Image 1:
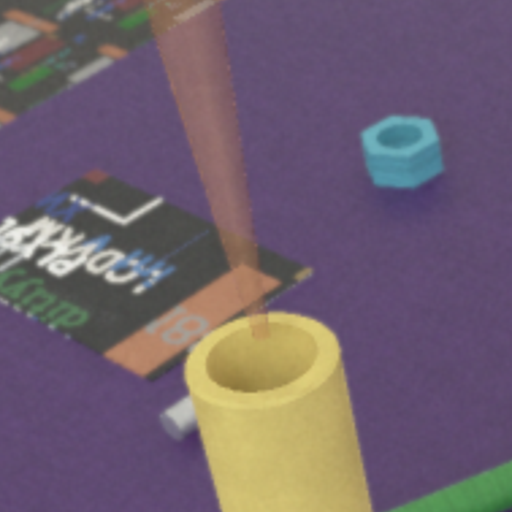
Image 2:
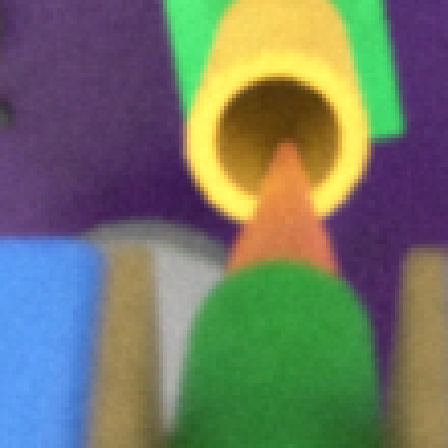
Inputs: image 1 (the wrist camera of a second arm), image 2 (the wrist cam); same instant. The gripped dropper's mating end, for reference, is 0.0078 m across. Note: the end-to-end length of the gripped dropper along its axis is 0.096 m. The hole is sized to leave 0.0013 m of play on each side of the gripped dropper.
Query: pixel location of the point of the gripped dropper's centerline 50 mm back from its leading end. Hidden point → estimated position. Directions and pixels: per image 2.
[279, 341]
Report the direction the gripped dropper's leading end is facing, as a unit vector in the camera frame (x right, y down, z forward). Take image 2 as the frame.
[-0.08, -0.06, 1.00]
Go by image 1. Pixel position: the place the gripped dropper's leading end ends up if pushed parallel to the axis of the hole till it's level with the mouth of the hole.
[267, 360]
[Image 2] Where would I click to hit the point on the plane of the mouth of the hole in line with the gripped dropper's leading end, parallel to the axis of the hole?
[286, 144]
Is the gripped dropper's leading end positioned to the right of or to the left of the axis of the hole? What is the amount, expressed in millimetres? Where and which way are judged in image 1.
Right, 0.4 mm
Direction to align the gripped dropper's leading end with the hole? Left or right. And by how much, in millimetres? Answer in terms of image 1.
Left, 0.4 mm
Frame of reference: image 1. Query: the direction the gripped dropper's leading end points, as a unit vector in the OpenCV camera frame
[0.03, 0.75, 0.66]
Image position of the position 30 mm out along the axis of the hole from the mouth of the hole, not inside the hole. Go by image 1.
[194, 72]
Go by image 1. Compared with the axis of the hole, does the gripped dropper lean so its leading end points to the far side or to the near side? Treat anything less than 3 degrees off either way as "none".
none
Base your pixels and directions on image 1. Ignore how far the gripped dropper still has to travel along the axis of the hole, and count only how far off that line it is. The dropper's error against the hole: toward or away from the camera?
Toward
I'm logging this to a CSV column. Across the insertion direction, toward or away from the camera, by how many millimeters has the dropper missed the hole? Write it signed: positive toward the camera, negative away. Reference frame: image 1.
0.7
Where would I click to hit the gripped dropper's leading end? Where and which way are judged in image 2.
[286, 151]
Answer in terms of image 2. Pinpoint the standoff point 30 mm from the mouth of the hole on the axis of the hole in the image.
[274, 228]
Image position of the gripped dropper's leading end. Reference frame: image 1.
[261, 335]
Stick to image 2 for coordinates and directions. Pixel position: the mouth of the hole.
[278, 139]
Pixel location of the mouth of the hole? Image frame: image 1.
[261, 356]
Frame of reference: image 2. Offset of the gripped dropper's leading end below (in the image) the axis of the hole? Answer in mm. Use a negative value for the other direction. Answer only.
+0.4
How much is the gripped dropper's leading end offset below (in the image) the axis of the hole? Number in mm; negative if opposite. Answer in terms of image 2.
+0.4
